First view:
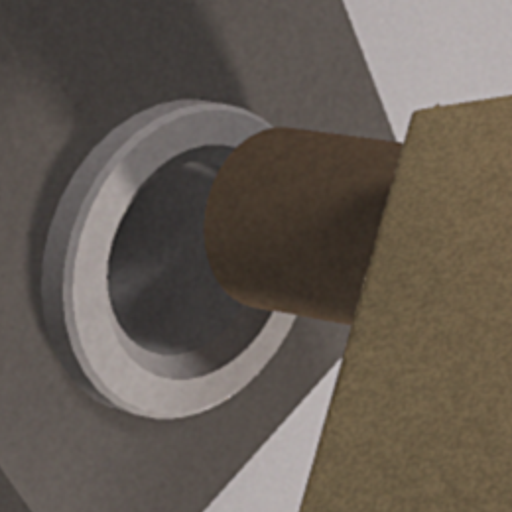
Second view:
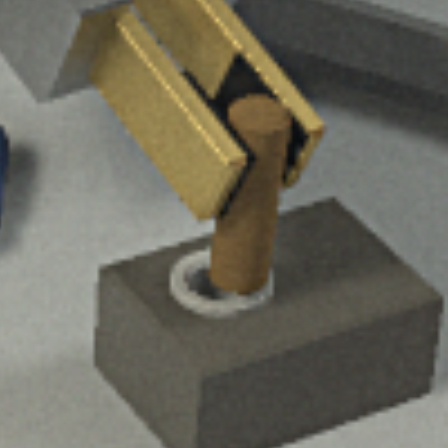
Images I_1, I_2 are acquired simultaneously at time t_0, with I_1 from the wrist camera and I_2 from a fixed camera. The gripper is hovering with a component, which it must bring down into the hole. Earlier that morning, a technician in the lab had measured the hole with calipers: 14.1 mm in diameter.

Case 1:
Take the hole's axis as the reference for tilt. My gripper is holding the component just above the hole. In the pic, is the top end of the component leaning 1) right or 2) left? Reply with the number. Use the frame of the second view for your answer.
1

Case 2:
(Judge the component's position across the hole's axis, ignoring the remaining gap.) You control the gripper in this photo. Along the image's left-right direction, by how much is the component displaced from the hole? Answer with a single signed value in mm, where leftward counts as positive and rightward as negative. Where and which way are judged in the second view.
-3 mm

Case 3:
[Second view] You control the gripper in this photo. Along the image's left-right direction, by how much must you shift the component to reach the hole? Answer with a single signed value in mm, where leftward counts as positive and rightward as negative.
+3 mm

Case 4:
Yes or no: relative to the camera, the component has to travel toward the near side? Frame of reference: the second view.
No

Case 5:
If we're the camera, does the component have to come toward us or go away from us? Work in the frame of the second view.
away from us

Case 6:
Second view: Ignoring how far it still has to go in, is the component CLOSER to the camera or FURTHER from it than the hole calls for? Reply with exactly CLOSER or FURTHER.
CLOSER
